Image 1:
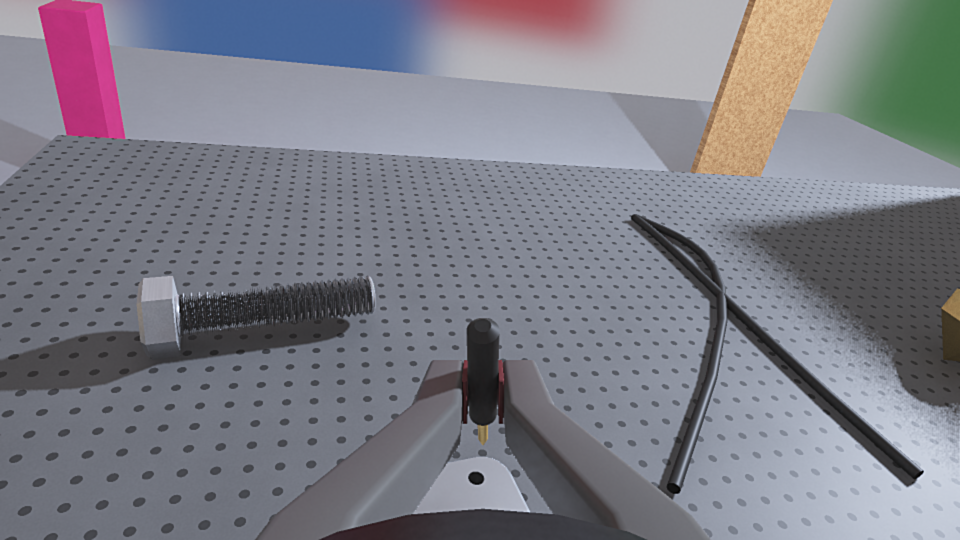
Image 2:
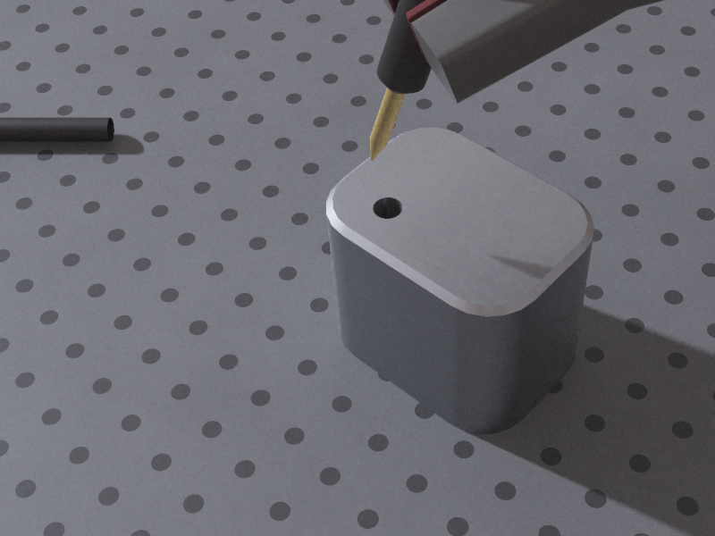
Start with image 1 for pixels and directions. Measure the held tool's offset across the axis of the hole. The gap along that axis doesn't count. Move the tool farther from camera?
No
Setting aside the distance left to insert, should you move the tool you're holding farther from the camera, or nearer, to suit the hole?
Nearer
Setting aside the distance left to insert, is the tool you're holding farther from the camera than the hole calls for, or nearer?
Farther
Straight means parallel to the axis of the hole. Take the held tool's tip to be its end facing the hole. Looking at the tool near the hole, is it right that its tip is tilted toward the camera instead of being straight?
No
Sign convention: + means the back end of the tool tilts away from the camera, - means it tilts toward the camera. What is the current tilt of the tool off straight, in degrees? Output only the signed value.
-16
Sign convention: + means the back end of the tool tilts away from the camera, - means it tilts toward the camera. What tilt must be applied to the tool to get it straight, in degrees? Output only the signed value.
+16
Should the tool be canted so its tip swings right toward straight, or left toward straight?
Left
